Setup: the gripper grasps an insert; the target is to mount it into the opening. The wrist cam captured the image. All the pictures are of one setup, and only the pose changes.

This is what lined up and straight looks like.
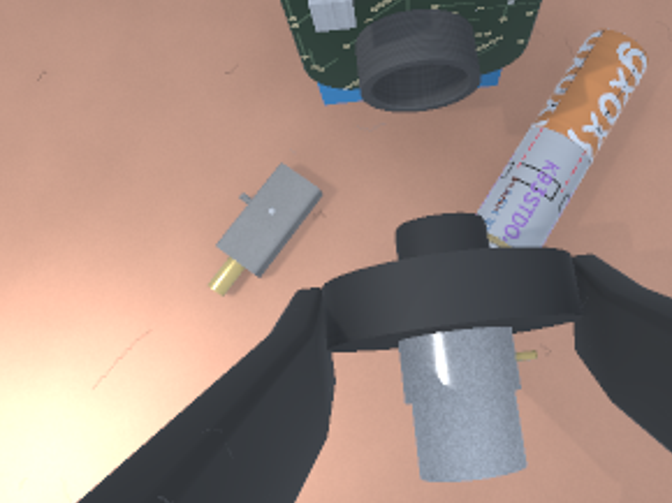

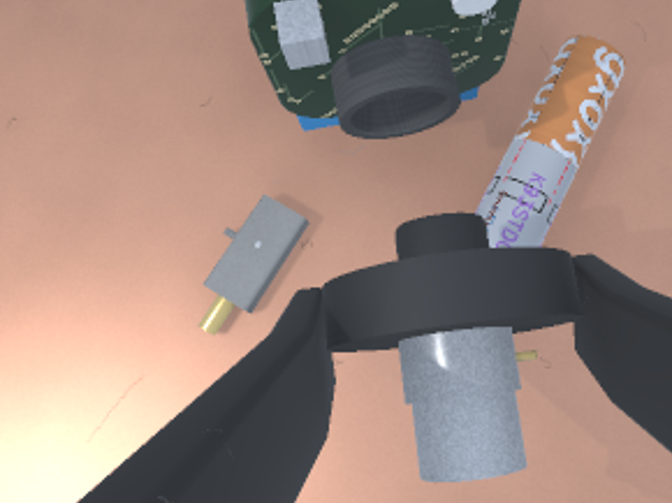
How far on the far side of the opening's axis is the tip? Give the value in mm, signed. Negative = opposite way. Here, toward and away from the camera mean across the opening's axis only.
1

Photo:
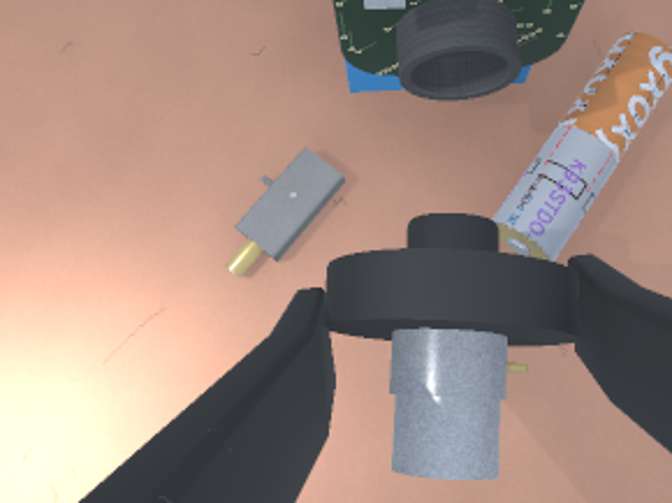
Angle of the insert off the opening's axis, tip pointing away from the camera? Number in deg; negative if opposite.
1
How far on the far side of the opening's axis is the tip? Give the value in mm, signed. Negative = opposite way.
2

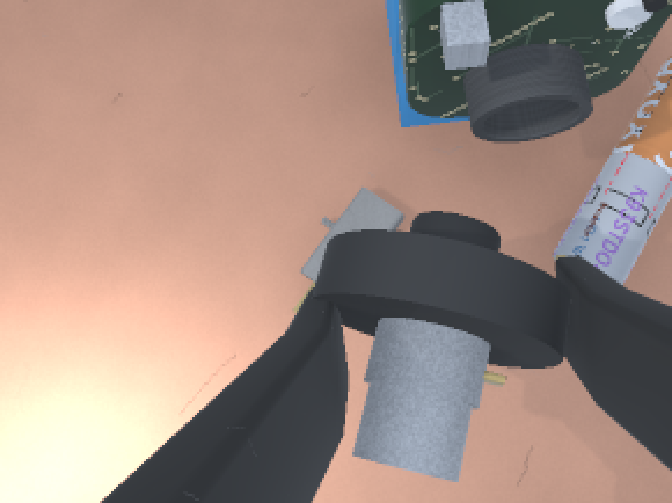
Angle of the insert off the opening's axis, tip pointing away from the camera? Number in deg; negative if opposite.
9
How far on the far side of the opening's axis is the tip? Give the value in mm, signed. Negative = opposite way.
-3

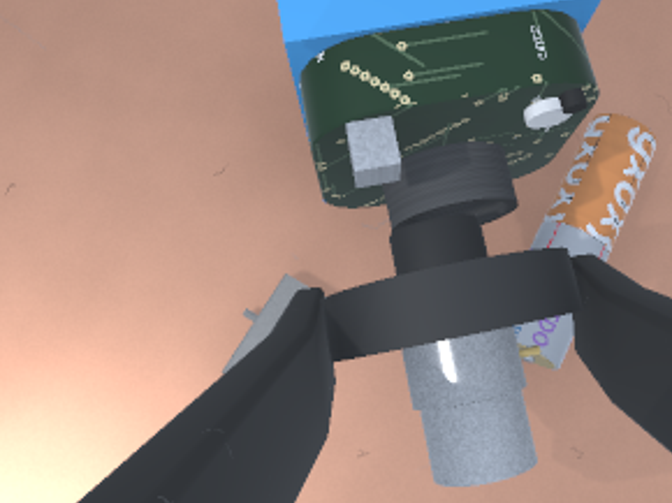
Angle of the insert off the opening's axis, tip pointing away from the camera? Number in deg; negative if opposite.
-4
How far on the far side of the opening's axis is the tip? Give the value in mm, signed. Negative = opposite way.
-2

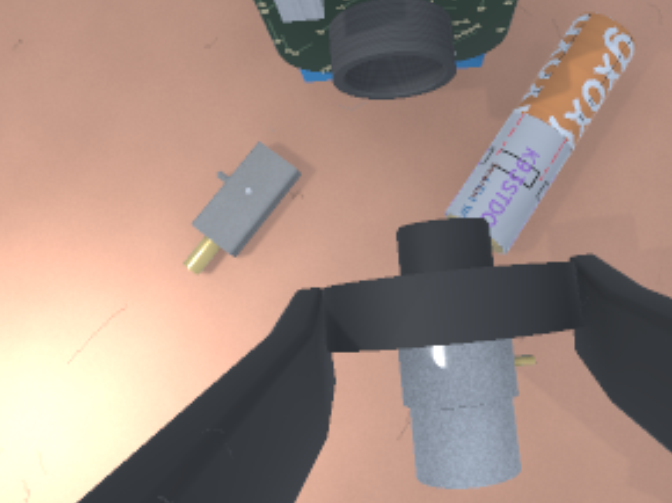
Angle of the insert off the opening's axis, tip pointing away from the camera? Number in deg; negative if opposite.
-3

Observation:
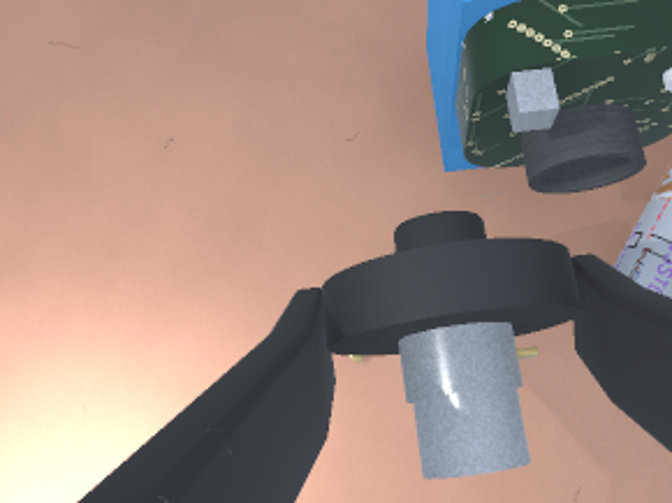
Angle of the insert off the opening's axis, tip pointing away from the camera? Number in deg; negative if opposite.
1
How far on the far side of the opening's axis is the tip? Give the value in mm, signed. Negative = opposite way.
-15

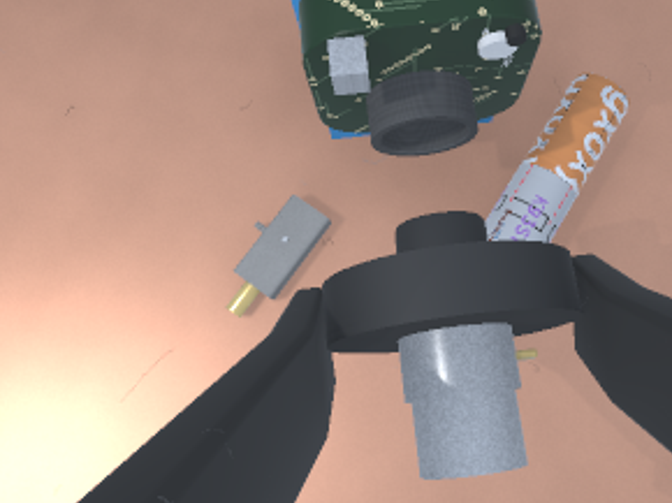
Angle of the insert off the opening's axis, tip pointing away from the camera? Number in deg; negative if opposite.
3
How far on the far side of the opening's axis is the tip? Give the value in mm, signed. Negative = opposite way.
-18
